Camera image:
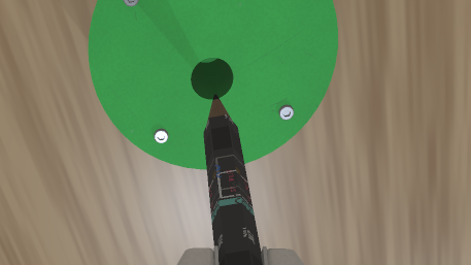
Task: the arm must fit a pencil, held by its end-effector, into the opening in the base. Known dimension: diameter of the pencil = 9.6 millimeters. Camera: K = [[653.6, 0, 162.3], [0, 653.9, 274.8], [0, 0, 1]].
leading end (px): (215, 95)
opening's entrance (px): (212, 78)
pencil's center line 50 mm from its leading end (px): (227, 180)
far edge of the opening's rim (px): (215, 99)
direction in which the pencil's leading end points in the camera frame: [0.00, -0.63, 0.78]
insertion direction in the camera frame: [0.00, -0.59, 0.81]
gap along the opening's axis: 1 mm
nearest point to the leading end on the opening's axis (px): (212, 80)

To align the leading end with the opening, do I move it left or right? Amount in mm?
0 mm

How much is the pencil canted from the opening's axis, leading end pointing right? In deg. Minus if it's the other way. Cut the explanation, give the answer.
0.8

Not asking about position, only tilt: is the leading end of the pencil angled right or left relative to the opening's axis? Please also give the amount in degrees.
right, 0.8 degrees

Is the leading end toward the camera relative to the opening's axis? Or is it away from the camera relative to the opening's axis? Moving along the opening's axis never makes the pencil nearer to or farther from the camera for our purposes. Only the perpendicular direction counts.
away

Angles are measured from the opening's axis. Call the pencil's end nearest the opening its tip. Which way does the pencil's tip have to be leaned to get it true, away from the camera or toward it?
Away
